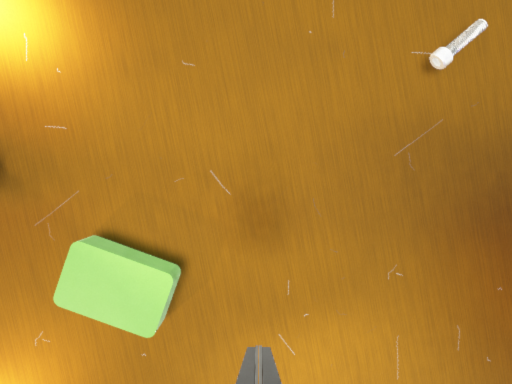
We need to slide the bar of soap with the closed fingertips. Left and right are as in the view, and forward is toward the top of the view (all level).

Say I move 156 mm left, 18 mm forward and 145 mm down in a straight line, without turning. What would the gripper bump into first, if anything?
The bar of soap
